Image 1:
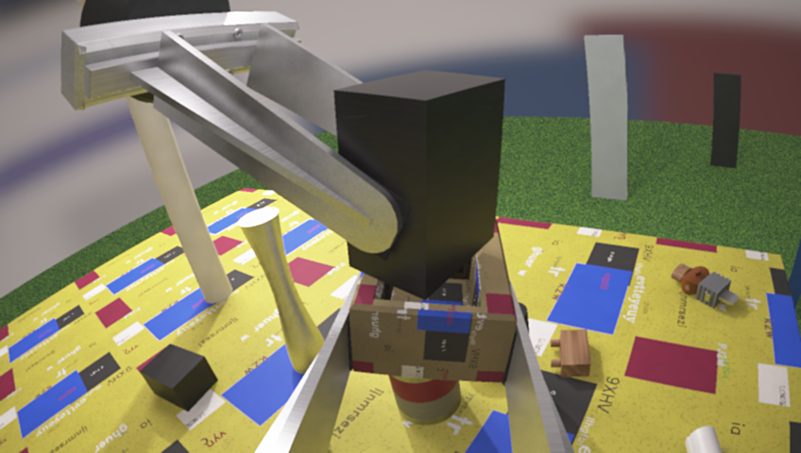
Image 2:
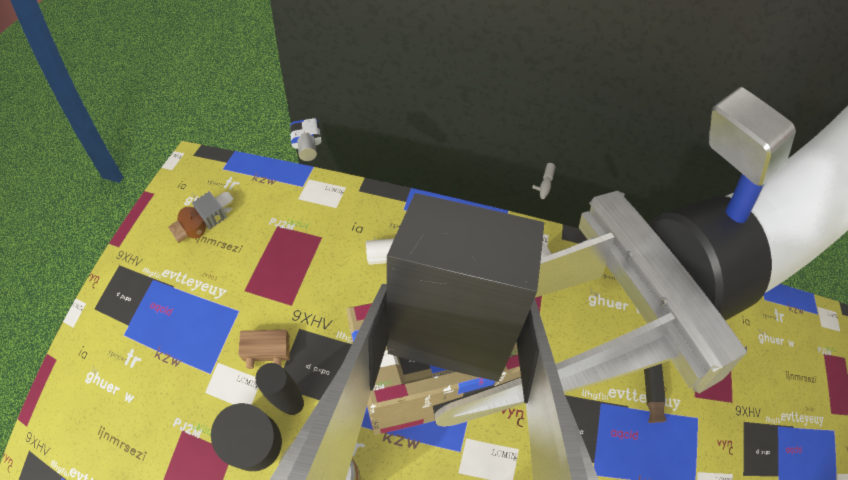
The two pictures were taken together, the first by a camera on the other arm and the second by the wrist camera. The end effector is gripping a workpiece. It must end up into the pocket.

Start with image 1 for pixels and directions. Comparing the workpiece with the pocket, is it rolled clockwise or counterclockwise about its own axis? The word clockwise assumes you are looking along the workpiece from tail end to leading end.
Clockwise
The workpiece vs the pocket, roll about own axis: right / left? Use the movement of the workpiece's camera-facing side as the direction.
Left
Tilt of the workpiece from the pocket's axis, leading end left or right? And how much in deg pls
2.3 deg right
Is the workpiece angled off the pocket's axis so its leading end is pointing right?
Yes
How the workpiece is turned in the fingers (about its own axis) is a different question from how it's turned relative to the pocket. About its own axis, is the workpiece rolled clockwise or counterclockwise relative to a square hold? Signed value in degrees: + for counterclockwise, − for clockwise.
-8.7
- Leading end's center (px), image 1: (425, 251)
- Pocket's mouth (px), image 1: (433, 259)
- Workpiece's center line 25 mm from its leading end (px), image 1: (426, 186)
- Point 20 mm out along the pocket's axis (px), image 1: (437, 209)
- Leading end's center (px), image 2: (451, 337)
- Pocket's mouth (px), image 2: (448, 335)
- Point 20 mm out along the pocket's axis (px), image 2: (452, 307)
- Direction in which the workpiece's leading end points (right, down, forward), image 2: [-0.06, 0.70, 0.71]
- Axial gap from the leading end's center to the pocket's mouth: 3.2 mm
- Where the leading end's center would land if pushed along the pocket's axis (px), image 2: (450, 341)
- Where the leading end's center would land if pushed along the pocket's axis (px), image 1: (425, 259)
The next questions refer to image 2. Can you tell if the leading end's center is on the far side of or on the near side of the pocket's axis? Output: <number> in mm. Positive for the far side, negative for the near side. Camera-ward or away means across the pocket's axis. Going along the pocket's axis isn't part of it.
-2.9
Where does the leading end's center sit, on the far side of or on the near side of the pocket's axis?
Near side
